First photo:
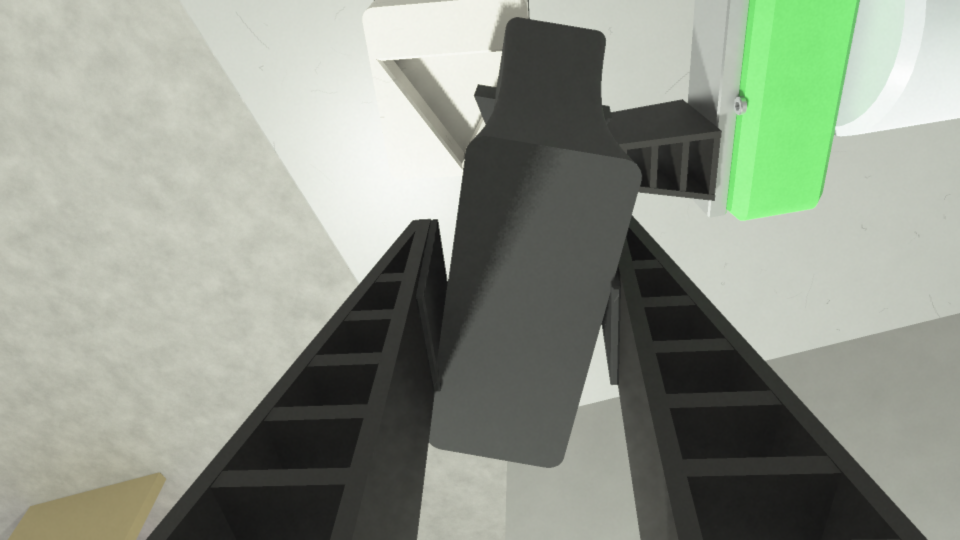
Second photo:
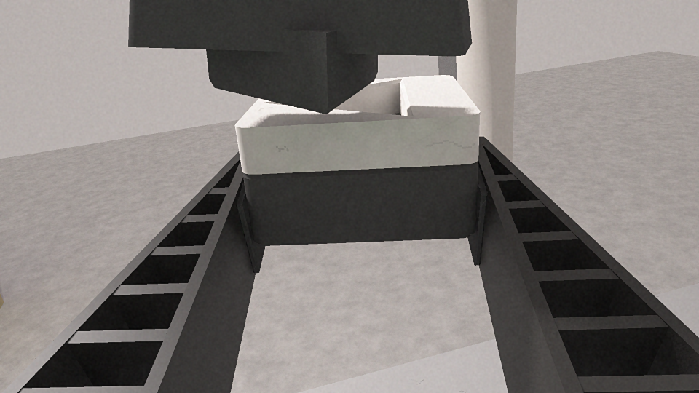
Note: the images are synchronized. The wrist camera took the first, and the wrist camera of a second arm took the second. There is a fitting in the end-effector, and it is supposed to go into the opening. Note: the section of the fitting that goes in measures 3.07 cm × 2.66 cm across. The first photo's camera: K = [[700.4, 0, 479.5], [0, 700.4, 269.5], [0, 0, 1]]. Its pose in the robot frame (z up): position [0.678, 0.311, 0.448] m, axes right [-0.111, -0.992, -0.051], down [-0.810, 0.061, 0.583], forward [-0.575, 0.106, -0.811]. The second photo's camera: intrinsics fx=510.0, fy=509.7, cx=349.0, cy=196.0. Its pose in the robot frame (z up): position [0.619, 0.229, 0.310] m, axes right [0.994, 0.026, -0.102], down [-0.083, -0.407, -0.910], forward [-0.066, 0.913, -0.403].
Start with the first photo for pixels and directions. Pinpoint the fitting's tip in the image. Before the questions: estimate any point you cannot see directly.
[536, 129]
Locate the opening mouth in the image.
[453, 94]
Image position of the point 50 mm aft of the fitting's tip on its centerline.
[529, 222]
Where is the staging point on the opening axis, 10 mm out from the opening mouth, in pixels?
[449, 109]
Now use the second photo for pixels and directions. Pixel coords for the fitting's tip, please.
[305, 92]
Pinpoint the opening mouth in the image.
[358, 97]
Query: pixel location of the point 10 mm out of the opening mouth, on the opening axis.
[355, 47]
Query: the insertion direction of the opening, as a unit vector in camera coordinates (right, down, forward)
[0.07, 0.92, 0.40]
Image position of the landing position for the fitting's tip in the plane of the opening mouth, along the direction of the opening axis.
[308, 125]
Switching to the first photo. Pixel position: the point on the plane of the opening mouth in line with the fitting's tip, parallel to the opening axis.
[536, 120]
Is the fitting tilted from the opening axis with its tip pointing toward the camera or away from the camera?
Away
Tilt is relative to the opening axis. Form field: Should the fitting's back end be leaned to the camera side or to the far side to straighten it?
The back end should be leaned 3° to the far side.
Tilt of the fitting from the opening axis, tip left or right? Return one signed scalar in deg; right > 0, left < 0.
2
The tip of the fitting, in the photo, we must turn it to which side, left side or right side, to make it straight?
left
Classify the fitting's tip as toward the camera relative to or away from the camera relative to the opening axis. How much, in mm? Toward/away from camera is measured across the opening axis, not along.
Away, 3.8 mm
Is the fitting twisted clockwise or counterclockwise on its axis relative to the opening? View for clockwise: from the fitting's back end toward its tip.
Clockwise
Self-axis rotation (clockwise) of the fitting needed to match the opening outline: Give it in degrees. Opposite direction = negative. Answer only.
-13
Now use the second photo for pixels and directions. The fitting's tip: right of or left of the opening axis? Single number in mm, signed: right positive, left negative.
-9.6
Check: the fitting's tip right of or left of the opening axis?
Left
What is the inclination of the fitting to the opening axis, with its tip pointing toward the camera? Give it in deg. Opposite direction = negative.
1
